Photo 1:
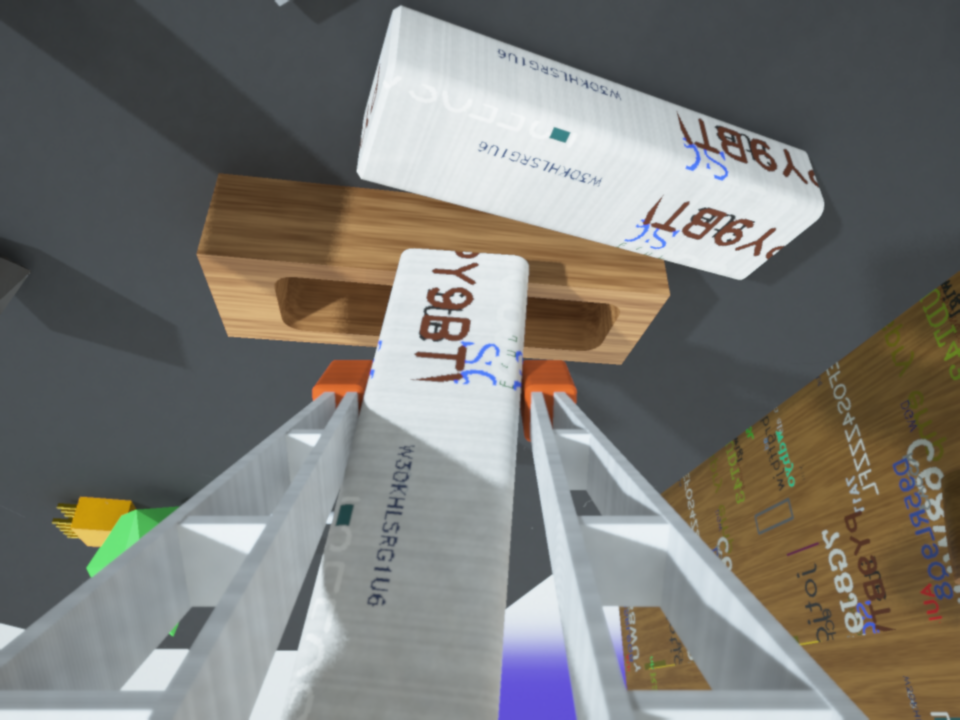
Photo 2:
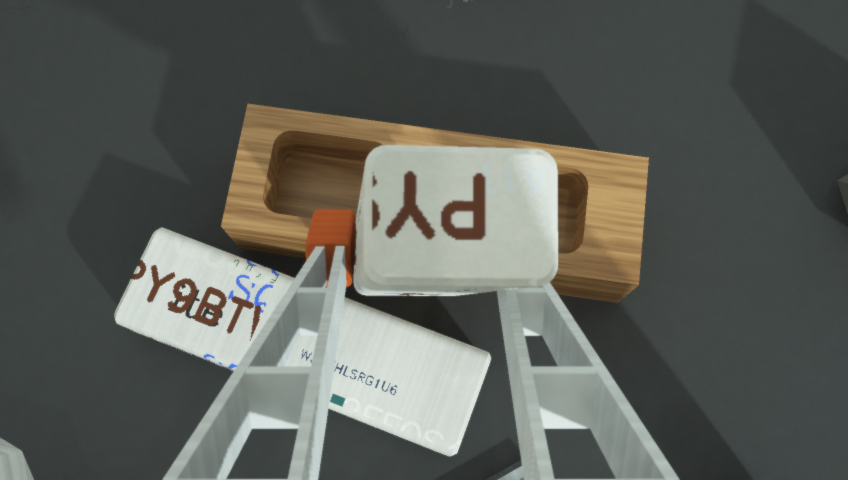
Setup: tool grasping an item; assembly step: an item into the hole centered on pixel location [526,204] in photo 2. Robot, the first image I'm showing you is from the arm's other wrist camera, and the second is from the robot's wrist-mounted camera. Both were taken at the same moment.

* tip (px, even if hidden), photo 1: (465, 282)
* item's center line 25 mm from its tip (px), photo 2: (418, 248)
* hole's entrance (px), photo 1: (343, 309)
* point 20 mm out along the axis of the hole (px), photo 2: (537, 176)
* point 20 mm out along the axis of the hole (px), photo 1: (333, 388)
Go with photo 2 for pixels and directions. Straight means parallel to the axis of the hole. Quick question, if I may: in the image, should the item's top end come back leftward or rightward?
It should come back 7.4° leftward.
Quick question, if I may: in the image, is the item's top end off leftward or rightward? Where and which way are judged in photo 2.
It is off 7.4° rightward.
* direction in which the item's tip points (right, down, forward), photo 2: [-0.09, 0.09, 0.99]
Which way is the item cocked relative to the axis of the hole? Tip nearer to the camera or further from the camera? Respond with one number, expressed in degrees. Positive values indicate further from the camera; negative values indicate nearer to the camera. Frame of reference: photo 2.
+9.0
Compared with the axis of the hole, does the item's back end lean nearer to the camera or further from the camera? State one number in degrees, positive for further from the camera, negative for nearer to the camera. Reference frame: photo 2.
-9.0
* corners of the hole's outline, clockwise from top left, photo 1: (271, 275), (409, 286), (405, 338), (284, 329)
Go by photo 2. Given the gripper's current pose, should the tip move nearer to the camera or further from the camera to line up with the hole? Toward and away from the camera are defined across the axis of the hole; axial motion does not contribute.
further
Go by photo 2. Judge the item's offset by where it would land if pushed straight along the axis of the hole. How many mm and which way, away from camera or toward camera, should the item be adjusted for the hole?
18.8 mm away from the camera.
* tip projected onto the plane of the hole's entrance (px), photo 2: (409, 259)
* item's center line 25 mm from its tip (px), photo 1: (450, 378)
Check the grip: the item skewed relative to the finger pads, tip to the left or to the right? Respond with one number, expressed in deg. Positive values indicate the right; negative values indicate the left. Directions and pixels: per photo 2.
-5.4
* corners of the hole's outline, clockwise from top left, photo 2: (472, 154), (590, 170), (581, 256), (460, 239)
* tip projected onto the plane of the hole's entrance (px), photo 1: (465, 272)
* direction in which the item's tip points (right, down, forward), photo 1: [0.09, -0.77, 0.63]
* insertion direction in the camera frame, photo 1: [0.00, -0.87, 0.49]
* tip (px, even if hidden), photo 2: (408, 256)
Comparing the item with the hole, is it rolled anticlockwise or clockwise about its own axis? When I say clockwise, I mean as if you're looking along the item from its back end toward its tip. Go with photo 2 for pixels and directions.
anticlockwise
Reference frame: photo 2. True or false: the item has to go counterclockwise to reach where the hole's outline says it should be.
False.
